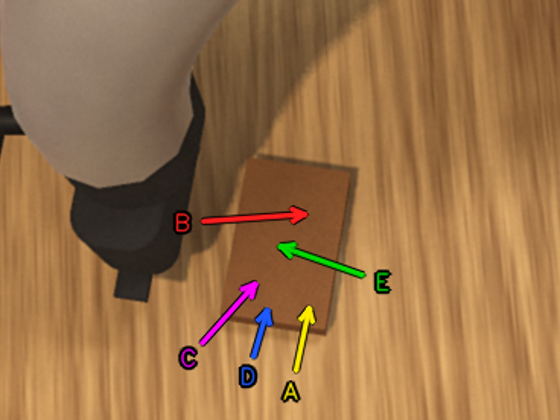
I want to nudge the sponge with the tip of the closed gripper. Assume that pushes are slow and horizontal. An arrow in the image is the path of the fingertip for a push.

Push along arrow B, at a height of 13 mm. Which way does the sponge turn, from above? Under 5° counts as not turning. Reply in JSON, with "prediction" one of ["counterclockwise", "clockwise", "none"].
{"prediction": "clockwise"}
